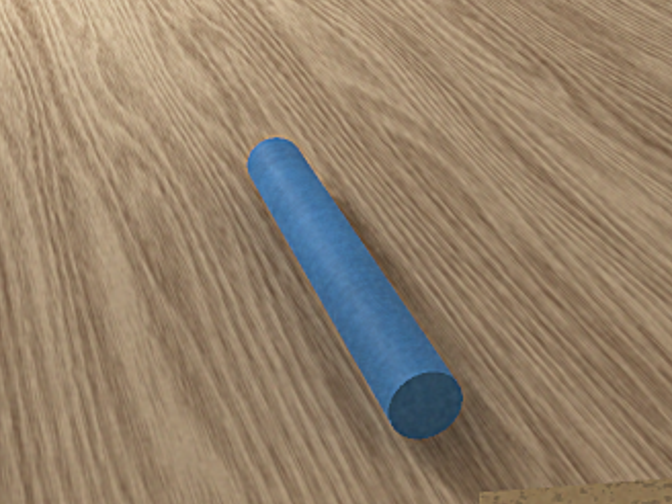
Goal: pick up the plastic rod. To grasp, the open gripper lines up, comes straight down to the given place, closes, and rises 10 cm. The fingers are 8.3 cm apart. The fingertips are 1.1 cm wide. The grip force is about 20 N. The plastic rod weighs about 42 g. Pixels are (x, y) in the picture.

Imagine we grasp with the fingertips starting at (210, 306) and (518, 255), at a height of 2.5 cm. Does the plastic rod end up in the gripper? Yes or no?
No
